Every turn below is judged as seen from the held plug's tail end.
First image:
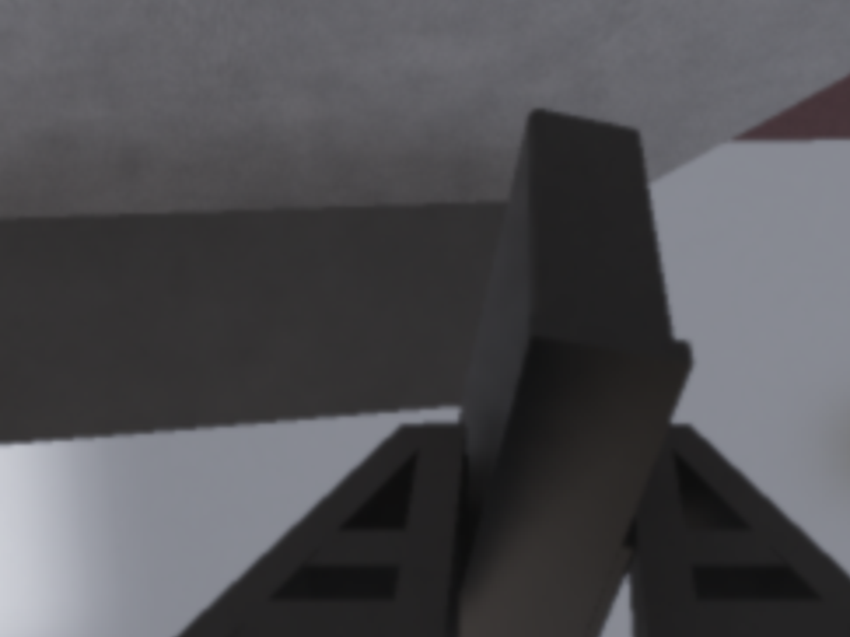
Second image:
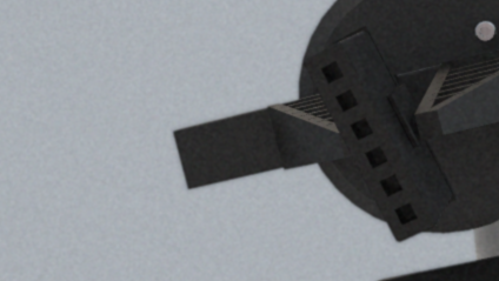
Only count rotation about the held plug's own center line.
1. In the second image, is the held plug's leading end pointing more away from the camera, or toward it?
Toward
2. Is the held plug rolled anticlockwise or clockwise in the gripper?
Clockwise
